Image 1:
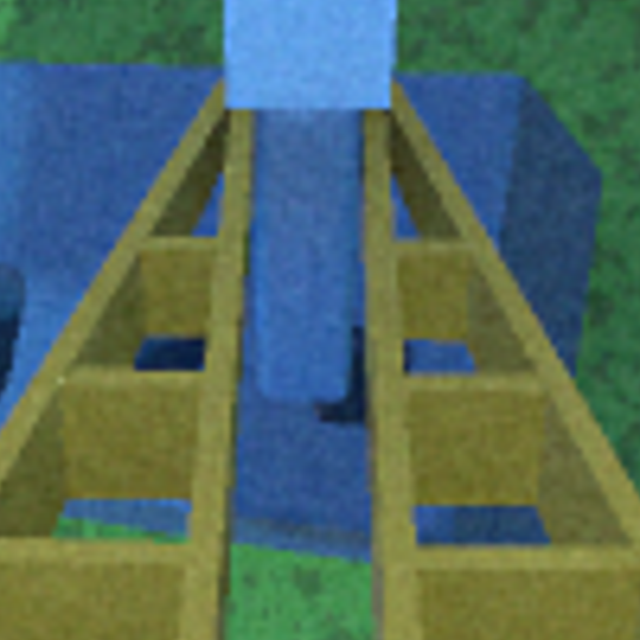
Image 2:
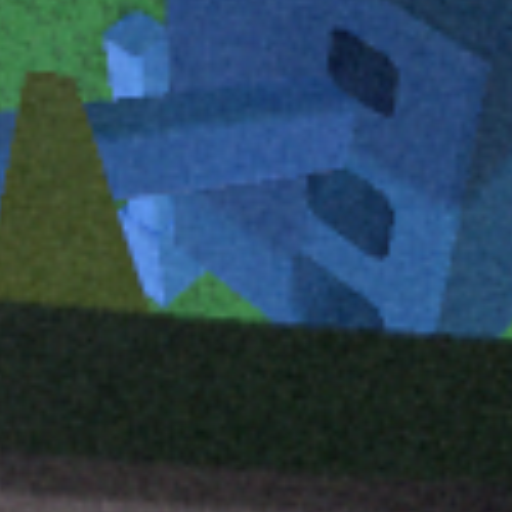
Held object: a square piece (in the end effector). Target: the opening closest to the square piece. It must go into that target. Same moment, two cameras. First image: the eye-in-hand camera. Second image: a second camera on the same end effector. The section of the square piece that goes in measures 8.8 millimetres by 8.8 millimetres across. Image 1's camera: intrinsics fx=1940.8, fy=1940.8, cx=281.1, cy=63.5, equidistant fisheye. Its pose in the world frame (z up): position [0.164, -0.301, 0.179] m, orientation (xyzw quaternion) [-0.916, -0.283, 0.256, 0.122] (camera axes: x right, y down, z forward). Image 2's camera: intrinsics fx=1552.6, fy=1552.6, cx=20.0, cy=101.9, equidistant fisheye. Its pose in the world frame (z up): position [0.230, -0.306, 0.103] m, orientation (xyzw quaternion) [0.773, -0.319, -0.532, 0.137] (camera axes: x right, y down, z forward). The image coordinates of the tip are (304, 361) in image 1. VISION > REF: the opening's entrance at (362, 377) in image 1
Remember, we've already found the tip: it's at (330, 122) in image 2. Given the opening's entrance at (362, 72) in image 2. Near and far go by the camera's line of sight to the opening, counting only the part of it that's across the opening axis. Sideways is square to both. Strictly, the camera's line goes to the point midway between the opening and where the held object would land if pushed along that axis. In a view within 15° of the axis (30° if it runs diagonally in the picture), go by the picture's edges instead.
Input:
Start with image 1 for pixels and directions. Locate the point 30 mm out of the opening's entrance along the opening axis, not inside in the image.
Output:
(236, 298)
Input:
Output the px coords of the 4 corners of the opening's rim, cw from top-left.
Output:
(325, 324), (417, 332), (400, 430), (307, 420)
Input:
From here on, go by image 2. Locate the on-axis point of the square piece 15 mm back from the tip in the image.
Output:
(219, 136)
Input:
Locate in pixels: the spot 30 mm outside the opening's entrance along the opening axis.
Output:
(182, 226)
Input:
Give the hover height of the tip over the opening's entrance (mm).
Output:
5.5
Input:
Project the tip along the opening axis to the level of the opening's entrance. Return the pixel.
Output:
(360, 96)
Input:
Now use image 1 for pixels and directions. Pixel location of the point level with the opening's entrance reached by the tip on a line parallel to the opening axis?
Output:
(325, 374)
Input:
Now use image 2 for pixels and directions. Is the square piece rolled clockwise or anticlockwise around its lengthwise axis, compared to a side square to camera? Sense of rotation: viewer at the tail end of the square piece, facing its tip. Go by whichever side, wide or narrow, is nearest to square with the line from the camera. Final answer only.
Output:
Clockwise
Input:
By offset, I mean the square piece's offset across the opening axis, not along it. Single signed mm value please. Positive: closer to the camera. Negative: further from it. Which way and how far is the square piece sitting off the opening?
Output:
-3.5
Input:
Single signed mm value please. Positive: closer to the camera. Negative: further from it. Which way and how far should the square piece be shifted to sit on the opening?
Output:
3.5
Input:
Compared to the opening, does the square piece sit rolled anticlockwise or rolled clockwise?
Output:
Anticlockwise
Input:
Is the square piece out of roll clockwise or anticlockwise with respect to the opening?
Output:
Anticlockwise
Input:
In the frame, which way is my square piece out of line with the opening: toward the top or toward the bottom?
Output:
bottom
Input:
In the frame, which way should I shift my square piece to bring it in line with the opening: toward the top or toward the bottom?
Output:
top
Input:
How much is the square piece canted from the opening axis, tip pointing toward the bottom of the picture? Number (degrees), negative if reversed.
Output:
27
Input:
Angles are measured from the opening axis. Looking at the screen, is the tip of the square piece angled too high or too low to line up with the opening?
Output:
Too low
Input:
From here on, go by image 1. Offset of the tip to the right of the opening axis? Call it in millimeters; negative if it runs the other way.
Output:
-3.9
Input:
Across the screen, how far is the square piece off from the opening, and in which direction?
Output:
3.9 mm to the left
